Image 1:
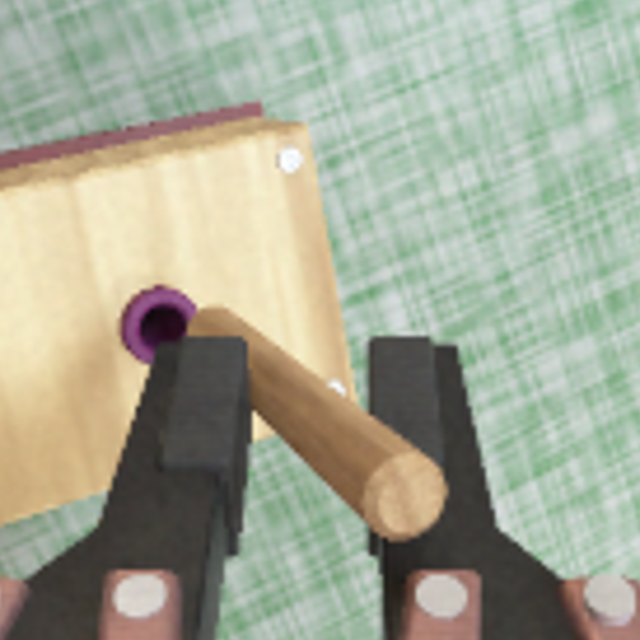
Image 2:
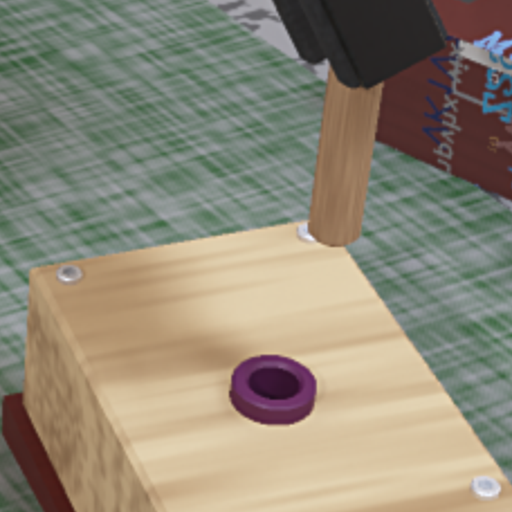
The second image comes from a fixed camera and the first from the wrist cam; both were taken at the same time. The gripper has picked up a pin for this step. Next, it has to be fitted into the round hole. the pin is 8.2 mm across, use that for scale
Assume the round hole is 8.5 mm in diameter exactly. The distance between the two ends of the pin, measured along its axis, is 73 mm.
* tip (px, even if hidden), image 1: [211, 330]
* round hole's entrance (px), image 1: [164, 329]
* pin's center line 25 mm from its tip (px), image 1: [258, 371]
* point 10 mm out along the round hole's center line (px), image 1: [179, 341]
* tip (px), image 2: [333, 236]
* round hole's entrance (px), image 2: [274, 380]
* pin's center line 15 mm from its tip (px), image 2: [344, 156]
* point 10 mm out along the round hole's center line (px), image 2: [281, 334]
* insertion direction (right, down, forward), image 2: [0.03, 0.77, 0.64]
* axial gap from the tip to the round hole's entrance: 29.7 mm
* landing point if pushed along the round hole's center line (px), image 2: [310, 377]
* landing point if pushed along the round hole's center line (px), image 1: [162, 294]
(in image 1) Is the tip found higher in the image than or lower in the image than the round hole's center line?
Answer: higher
